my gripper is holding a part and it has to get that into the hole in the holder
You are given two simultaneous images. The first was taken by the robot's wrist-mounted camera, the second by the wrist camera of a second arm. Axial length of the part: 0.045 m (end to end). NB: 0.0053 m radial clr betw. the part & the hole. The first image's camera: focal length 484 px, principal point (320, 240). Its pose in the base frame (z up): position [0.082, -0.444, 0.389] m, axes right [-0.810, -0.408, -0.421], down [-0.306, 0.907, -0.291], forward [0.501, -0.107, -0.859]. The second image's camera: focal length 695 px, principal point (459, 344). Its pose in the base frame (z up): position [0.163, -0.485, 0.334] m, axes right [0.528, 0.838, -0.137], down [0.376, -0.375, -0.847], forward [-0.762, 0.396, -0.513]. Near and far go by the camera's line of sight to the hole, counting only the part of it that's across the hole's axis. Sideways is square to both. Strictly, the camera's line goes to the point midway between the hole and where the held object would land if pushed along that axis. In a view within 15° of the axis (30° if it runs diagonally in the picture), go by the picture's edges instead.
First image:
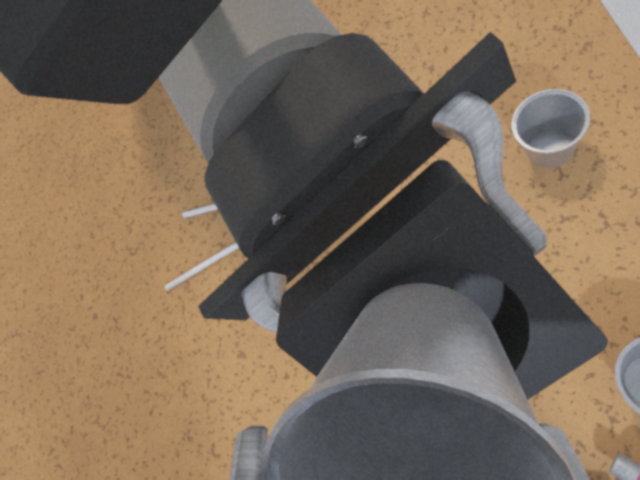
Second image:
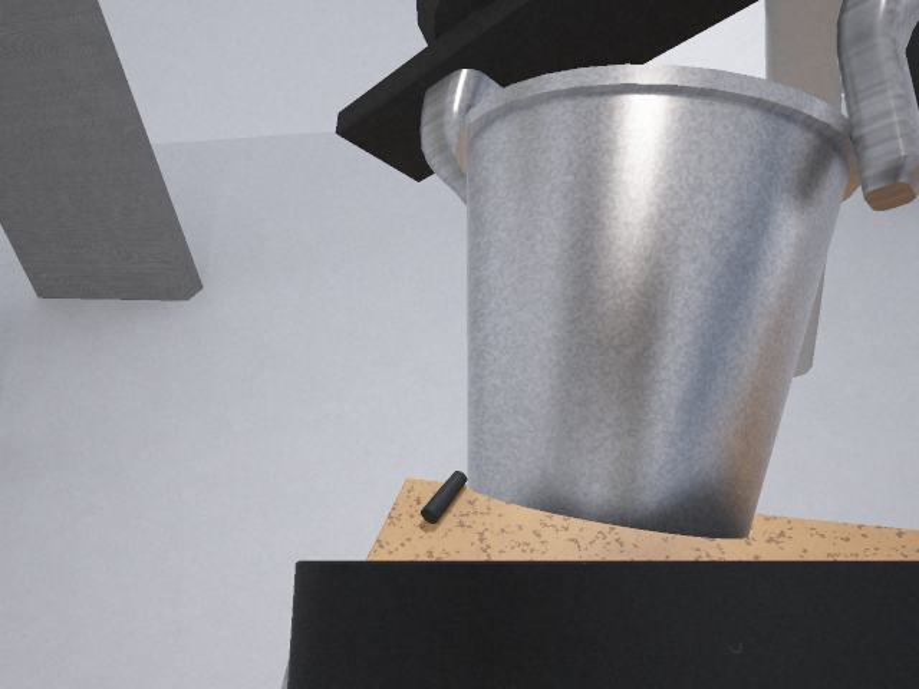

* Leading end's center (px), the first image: (423, 345)
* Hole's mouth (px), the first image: (442, 343)
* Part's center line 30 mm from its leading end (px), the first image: (415, 437)
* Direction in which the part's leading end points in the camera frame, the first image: [0.24, -0.38, 0.89]
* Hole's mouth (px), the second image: (580, 560)
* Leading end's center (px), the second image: (602, 507)
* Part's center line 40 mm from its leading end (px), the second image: (641, 201)
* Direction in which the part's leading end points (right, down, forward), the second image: [-0.15, 0.98, -0.11]
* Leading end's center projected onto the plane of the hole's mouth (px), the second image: (605, 560)
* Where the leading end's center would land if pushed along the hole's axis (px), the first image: (418, 330)
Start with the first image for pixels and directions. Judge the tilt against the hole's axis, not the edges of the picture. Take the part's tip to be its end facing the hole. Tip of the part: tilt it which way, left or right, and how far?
12° to the left
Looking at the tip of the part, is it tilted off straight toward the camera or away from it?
Away
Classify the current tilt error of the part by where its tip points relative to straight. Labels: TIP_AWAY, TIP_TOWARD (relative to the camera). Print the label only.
TIP_AWAY
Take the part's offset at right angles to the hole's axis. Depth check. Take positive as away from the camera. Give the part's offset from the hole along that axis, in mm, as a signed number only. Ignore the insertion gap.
-6.3
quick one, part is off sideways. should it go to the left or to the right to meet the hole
to the right
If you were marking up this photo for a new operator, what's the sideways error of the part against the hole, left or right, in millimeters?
Left, 4.7 mm
